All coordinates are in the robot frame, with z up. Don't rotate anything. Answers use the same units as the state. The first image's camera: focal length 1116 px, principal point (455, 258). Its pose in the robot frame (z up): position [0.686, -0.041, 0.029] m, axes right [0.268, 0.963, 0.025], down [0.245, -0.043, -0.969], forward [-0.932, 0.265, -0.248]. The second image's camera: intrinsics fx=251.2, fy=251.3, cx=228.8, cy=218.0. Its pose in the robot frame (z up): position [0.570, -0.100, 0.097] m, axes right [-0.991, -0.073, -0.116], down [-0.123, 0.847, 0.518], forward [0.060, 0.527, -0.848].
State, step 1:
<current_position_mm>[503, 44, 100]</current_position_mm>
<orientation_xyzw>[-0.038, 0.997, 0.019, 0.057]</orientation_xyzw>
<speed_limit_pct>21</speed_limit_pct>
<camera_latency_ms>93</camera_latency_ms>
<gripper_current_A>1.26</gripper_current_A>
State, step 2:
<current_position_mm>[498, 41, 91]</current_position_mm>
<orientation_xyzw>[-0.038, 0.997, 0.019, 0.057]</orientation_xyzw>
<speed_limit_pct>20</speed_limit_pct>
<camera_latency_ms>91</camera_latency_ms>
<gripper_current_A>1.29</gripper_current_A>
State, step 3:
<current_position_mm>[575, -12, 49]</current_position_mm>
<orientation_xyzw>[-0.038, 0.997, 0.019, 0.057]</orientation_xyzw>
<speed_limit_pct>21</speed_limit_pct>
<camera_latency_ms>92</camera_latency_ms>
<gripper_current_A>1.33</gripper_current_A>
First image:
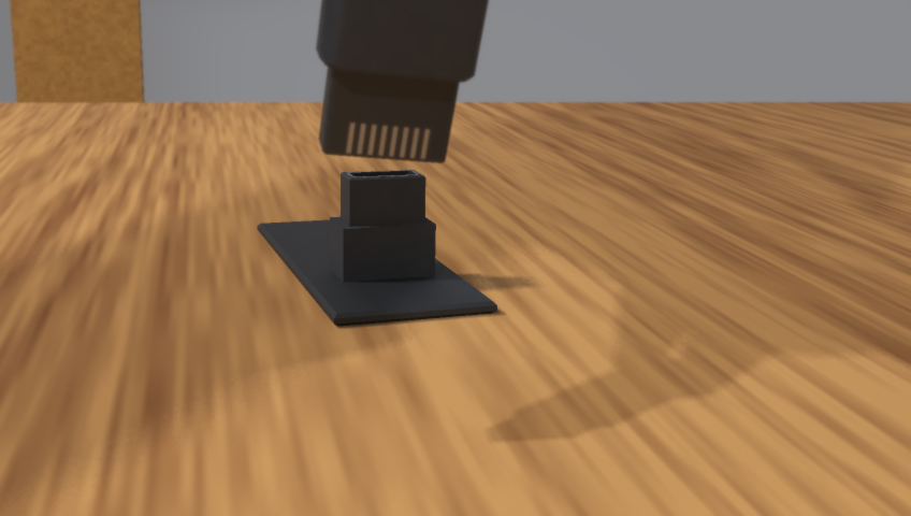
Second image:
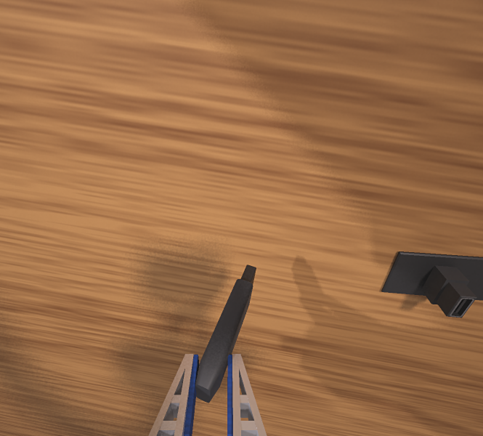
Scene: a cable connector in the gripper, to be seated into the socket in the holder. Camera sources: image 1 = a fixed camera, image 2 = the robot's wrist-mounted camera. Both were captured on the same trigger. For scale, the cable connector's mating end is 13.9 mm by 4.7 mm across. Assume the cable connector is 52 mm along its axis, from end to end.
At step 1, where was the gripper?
[503, 44, 100]
